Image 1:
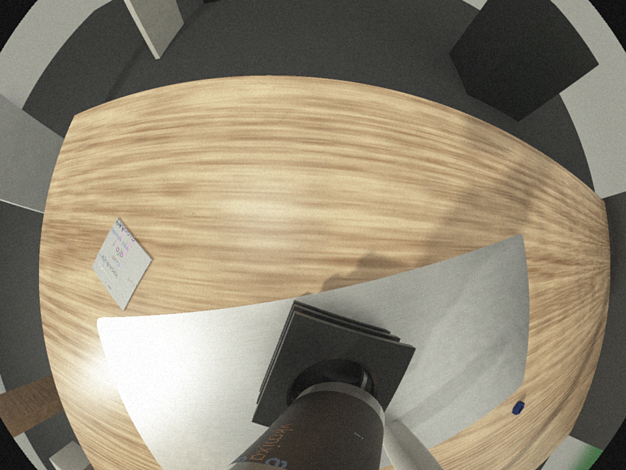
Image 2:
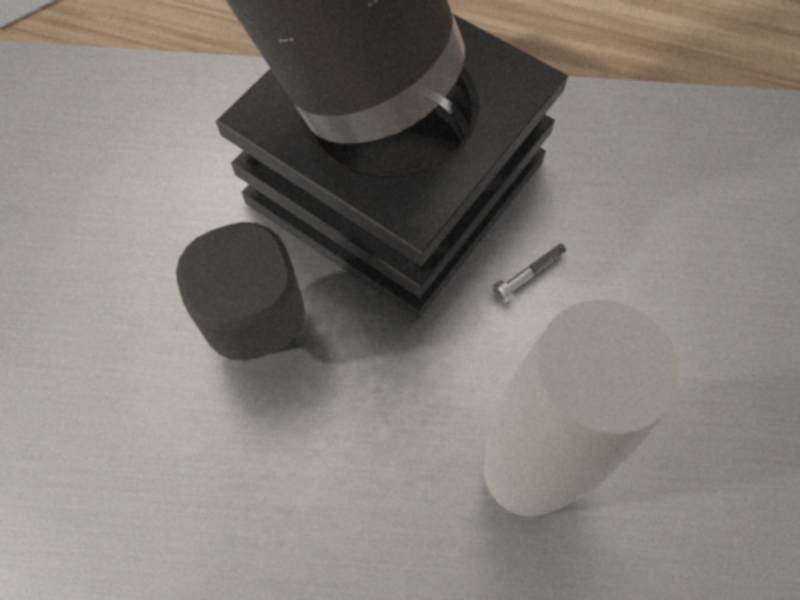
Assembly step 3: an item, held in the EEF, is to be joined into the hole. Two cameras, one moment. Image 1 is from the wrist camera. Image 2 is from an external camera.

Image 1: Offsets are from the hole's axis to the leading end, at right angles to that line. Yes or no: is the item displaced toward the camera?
No
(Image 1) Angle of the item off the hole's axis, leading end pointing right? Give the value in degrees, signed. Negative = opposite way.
21.9
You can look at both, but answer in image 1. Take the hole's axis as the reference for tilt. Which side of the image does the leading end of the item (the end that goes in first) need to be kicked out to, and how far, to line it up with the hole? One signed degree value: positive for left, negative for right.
21.9°
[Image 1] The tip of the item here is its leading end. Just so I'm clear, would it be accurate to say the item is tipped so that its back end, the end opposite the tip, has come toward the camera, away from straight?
Yes
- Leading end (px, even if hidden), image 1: [337, 418]
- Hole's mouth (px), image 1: [333, 397]
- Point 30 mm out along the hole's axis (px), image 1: [344, 427]
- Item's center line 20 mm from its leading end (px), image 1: [328, 439]
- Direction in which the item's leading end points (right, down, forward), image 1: [0.32, 0.18, 0.93]
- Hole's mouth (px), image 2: [390, 103]
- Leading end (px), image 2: [383, 82]
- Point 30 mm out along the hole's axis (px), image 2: [388, 30]
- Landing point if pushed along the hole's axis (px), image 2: [385, 116]
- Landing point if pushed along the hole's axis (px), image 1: [333, 403]
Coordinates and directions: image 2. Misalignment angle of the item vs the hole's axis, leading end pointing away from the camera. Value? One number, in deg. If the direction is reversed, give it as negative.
-10.8
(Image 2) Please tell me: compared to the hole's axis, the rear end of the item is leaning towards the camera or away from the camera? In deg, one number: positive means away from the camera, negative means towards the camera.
10.8
